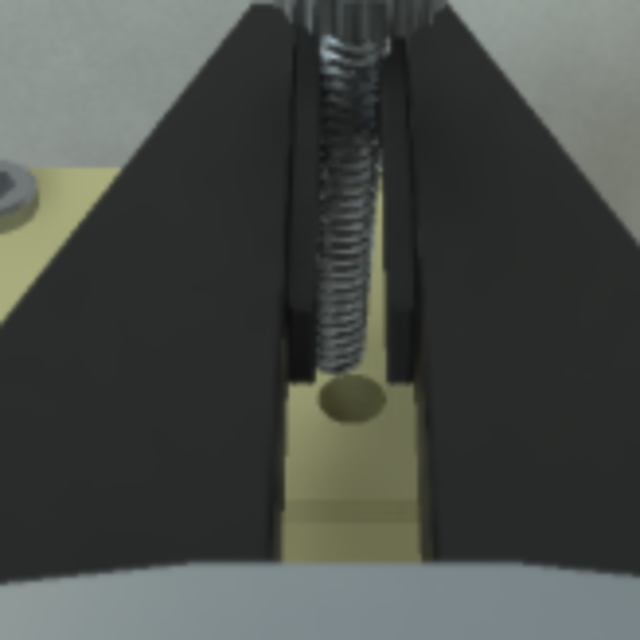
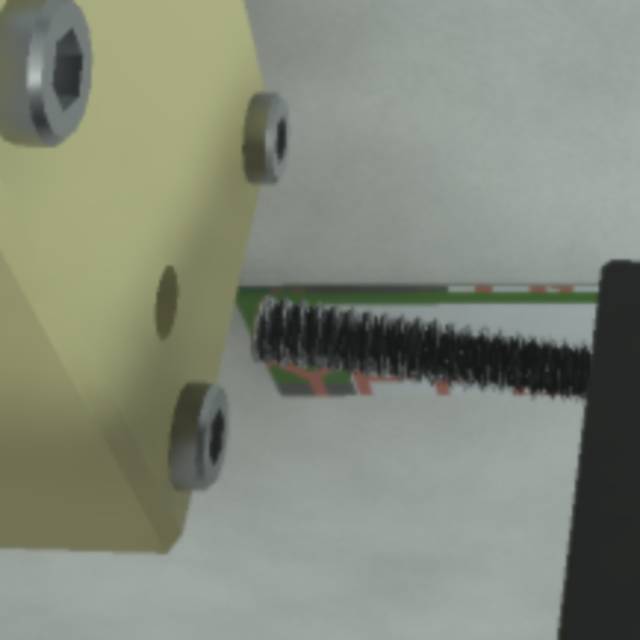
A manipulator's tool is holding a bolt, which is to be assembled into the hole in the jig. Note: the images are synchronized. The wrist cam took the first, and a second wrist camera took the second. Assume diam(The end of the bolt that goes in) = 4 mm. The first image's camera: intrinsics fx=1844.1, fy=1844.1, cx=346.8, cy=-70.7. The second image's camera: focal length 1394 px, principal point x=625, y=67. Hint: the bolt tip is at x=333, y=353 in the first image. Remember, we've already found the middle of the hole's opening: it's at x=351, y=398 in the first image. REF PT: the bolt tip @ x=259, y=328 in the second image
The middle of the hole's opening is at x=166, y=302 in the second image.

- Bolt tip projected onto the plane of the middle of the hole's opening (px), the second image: x=154, y=324
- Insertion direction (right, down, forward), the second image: [-1.00, -0.04, -0.03]
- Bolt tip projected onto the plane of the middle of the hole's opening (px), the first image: x=334, y=422
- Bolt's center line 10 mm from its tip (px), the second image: x=430, y=352
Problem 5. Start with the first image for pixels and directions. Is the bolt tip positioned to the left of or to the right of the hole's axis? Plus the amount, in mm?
1 mm left
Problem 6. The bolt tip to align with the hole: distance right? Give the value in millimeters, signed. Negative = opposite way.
1
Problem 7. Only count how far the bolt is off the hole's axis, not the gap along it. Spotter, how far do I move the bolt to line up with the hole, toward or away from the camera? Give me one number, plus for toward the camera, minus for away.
-2 mm
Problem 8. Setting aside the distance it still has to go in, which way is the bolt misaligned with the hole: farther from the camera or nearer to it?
Nearer
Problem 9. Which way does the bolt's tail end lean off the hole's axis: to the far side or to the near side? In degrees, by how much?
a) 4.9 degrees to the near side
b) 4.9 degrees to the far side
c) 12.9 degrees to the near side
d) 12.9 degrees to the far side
a
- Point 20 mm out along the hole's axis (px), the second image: x=503, y=315
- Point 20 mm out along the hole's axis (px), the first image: x=352, y=155
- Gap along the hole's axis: 6 mm
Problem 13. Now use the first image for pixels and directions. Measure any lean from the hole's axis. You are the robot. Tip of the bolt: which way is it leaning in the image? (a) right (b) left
b
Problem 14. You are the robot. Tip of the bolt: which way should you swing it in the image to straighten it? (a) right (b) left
a
